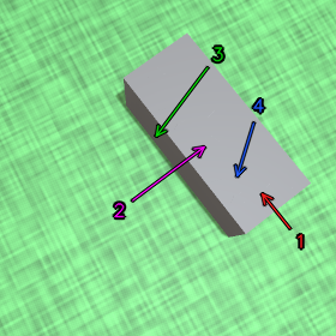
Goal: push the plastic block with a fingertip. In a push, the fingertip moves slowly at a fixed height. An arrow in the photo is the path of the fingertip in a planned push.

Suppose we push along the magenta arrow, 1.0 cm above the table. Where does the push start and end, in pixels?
From (132, 200) to (204, 147)

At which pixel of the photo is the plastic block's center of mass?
(208, 140)

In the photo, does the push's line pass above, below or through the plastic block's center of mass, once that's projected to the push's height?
Through it

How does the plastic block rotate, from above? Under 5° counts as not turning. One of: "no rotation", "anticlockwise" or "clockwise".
no rotation
